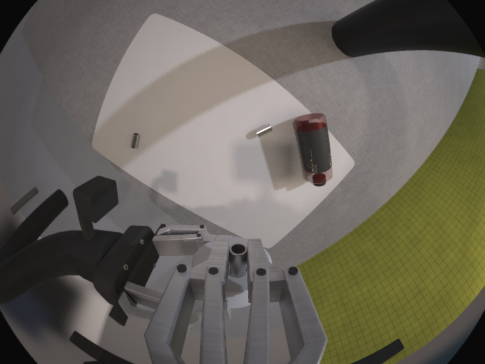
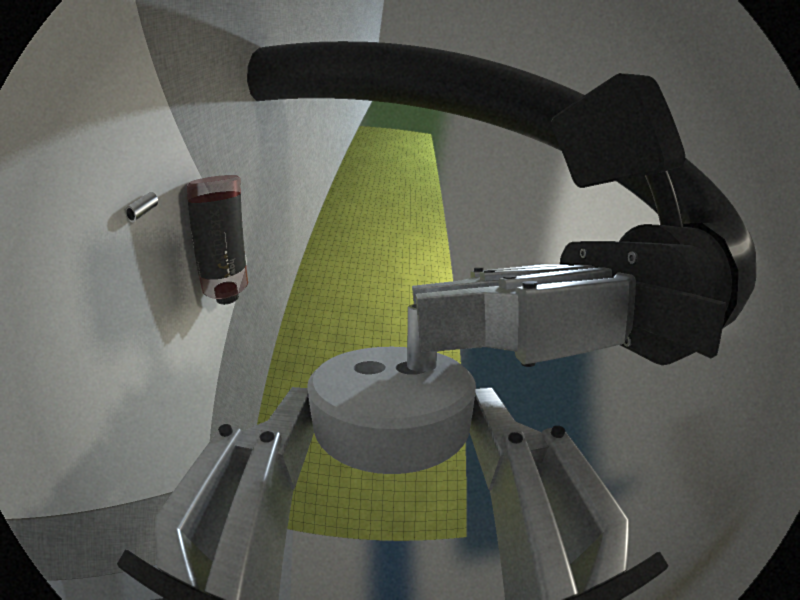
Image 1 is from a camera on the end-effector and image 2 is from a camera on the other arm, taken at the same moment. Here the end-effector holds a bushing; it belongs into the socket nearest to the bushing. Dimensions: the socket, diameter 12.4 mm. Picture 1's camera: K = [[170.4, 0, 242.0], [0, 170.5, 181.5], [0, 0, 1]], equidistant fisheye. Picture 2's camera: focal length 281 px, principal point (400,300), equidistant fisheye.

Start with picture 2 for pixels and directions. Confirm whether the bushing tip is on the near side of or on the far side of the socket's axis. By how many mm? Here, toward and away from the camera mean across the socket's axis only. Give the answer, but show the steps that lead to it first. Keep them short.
Picture 2: tip at (421,365), socket at (411,367)
Picture 1: tip at (238,271), socket at (238,268)
Let g be the gap along the axis, d the offset away from picture 2's camera, and s the offset to the right in picture 2
s ≈ 3.8 mm
In picture 2 it looks 0.9 mm out along the axis: 0.91 g + 0.42 d - 0.01 s = 0.9
In picture 1 it looks -0.4 mm across the axis (right is positive): 1.0 d - 0.09 s = -0.4
Solving: g = 1.1 mm, d = -0.1 mm
Answer: near side, 0.1 mm
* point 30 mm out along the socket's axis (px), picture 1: (239,237)
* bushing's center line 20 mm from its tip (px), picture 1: (238,252)
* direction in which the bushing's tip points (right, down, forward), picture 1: [-0.02, 0.93, 0.37]
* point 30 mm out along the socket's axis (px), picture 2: (413,290)
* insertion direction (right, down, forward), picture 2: [-0.01, 0.98, 0.19]
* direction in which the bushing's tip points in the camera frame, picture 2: [-0.01, 0.98, 0.19]
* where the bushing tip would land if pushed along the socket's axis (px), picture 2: (421,367)
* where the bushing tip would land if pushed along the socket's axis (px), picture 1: (237,272)
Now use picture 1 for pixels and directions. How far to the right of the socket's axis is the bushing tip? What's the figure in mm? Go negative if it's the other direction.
-0.4
